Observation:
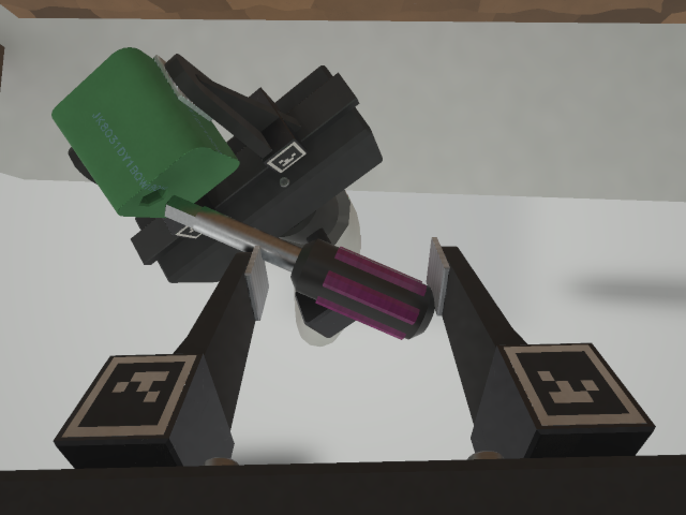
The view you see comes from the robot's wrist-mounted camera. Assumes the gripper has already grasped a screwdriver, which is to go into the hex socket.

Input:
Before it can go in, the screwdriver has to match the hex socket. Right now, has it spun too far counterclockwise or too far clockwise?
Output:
clockwise
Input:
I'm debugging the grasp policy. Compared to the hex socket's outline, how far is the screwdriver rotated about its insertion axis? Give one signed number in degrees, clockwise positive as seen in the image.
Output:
10.2°
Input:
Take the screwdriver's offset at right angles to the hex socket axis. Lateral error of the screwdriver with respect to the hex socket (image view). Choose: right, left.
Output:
Right
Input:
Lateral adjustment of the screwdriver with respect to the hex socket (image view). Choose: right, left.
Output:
Left
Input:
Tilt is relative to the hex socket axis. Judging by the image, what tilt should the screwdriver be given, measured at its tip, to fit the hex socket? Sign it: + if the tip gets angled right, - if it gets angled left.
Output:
30.5°
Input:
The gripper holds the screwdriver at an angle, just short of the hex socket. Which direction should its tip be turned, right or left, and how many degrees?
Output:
Right, 30.5 degrees
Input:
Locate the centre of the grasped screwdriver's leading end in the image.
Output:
[171, 205]
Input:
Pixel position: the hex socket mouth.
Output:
[154, 197]
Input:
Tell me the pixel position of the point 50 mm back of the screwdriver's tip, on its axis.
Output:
[319, 270]
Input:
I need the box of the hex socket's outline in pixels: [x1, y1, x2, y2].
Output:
[141, 190, 166, 205]
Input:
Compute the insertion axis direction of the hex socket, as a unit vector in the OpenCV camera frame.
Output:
[-0.57, -0.82, 0.01]
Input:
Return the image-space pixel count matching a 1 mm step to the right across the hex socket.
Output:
3.4
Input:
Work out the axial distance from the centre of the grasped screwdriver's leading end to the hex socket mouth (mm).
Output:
5.0 mm
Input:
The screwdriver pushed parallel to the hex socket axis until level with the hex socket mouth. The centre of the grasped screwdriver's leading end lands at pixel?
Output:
[161, 192]
